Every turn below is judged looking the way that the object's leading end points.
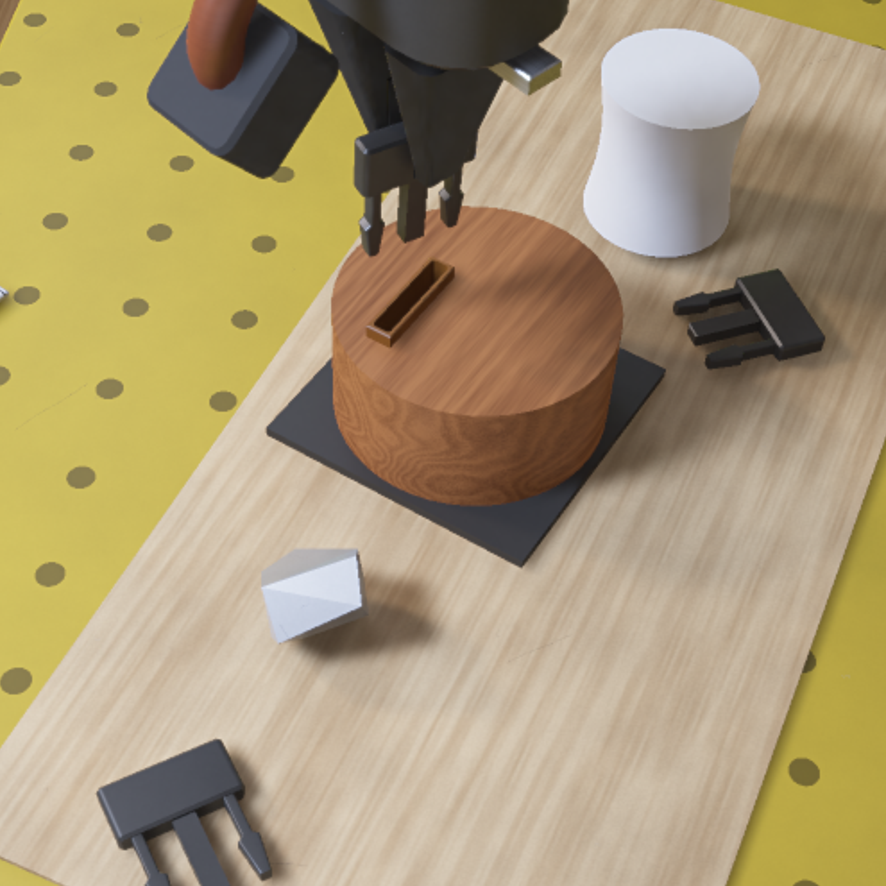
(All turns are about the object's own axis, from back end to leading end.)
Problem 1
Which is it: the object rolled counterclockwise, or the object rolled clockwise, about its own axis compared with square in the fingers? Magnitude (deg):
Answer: 12.4° clockwise

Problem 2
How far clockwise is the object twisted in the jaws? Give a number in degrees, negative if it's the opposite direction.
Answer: 12.4
